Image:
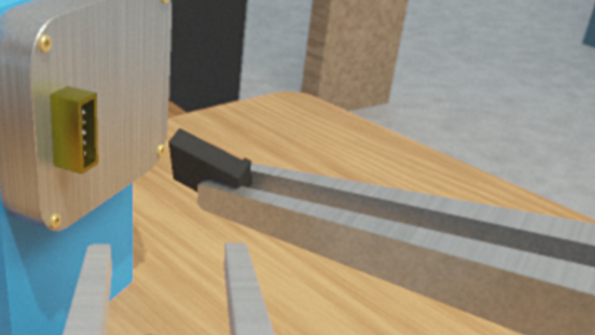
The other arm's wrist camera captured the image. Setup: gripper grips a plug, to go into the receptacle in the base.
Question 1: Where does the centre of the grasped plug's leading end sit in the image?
(175,154)
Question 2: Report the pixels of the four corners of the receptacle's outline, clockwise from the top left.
(81,104), (94,98), (95,161), (83,169)
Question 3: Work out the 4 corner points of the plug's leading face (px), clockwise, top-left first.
(179,126), (183,165), (172,180), (167,142)
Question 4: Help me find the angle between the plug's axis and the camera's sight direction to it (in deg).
70 degrees
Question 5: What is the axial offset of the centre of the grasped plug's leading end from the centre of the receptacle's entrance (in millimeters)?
26.3 mm
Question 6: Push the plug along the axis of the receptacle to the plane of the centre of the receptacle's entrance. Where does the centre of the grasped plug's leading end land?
(92,131)
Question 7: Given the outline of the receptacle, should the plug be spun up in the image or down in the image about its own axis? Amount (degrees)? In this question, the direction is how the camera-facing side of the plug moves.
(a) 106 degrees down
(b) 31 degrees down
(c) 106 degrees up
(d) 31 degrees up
d
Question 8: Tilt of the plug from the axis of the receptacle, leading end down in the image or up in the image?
up
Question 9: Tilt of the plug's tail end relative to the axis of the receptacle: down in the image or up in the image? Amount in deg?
down, 12 degrees
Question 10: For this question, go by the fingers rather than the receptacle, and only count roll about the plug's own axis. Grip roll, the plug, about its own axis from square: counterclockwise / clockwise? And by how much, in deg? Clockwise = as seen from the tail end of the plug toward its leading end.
counterclockwise, 31 degrees
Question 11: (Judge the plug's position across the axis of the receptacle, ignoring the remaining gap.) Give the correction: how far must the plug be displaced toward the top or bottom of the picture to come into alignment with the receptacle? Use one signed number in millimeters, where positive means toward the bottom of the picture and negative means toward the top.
+0.9 mm
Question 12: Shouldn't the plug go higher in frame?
No
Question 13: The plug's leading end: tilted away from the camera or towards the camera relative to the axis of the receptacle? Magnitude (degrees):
towards, 6 degrees
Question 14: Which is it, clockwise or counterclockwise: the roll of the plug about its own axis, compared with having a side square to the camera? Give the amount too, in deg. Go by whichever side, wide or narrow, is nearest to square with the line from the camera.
clockwise, 27 degrees
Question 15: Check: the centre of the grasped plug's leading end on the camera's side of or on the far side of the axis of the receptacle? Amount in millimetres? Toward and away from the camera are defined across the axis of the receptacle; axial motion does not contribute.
far side, 1.6 mm
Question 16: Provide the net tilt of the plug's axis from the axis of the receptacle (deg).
13 degrees
